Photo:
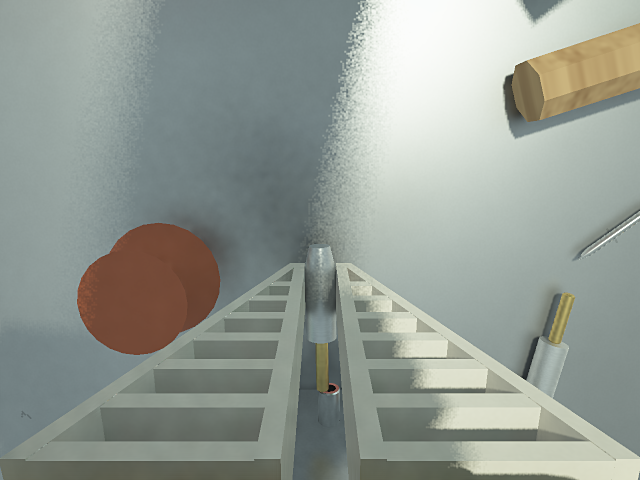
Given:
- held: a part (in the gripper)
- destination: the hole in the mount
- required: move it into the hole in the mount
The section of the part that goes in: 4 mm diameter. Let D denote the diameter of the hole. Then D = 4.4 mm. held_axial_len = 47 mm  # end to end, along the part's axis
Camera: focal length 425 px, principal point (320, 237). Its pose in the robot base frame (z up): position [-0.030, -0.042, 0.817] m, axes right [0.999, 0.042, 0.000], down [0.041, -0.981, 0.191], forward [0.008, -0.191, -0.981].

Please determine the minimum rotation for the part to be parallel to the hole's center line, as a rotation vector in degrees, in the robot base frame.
[0, 0, -1]
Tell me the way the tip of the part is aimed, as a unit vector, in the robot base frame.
[0.06, -1.00, 0.00]
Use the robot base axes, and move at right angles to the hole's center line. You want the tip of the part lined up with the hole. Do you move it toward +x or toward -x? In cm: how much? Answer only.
+x, 0.2 cm
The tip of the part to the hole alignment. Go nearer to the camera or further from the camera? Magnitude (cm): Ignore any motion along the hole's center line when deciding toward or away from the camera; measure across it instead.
further, 0.1 cm
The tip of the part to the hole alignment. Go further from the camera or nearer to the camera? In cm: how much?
further, 0.1 cm
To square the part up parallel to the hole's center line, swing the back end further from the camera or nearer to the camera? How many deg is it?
0°
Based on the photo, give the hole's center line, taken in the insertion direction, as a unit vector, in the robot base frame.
[0.04, -1.00, 0.00]
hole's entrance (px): (329, 388)
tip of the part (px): (322, 389)
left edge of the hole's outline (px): (322, 388)
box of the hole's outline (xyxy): [322, 384, 335, 391]
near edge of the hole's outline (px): (329, 391)
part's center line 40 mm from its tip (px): (319, 267)
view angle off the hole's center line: 59°
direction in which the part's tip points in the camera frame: [0.02, 0.98, 0.19]
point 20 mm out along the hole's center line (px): (329, 329)
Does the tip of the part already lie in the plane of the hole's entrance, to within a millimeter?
yes
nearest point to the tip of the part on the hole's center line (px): (329, 387)
